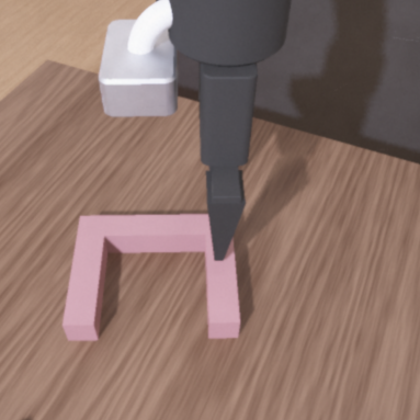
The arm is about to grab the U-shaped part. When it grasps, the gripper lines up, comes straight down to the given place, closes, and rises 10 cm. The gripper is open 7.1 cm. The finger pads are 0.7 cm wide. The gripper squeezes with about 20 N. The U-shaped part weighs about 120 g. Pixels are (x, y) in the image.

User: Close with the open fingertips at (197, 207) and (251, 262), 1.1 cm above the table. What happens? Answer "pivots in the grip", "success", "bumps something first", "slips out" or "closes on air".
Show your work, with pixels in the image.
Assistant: Way in: clear.
The fingers overlap it by 1.0 cm from their tips.
They meet a corner or a slope.
That's too steep for friction to hold.
Answer: slips out
